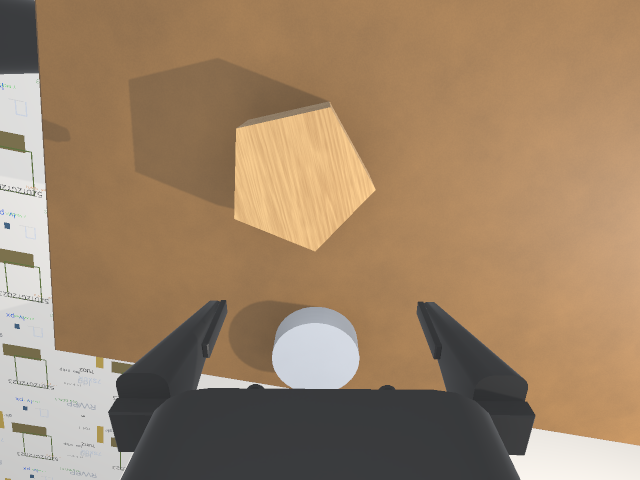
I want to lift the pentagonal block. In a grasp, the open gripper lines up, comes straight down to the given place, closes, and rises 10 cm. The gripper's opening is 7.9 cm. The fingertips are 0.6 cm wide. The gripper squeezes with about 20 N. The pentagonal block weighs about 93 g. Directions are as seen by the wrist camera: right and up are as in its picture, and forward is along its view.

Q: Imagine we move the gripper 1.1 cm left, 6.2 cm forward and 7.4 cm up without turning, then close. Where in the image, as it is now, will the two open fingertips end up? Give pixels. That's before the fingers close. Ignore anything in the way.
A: (232, 158) and (371, 159)

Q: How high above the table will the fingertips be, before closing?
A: 1.8 cm

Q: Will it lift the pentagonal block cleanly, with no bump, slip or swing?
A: Yes.
